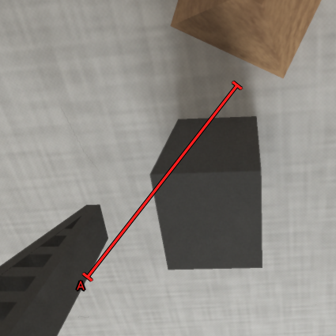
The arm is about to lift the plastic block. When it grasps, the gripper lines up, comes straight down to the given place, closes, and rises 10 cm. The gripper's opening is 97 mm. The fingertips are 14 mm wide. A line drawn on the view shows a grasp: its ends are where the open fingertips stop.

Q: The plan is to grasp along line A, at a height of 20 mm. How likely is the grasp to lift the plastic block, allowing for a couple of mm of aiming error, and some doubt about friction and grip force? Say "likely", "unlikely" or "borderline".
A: unlikely
